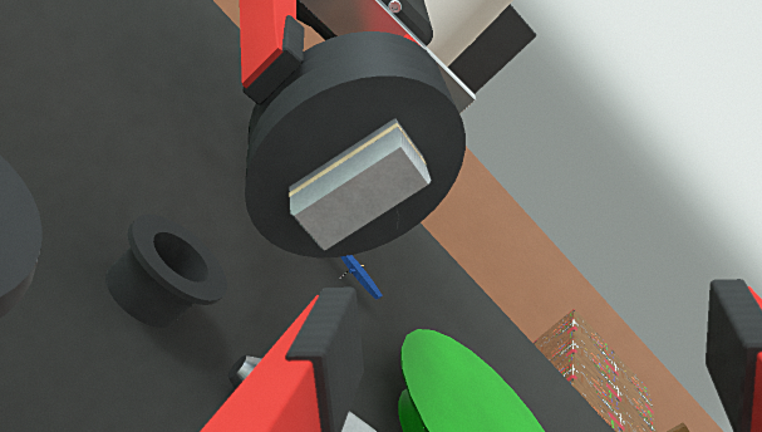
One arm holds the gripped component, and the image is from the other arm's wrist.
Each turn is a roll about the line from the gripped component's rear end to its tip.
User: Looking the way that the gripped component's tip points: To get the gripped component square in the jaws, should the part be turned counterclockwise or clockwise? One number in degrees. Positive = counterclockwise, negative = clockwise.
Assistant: -11

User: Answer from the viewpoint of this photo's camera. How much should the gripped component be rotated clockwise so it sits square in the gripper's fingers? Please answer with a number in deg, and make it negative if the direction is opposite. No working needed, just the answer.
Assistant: -11

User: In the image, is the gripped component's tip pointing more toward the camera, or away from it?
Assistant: Toward

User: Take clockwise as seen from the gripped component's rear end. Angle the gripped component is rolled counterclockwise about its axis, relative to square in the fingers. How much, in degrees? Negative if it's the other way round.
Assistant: 11
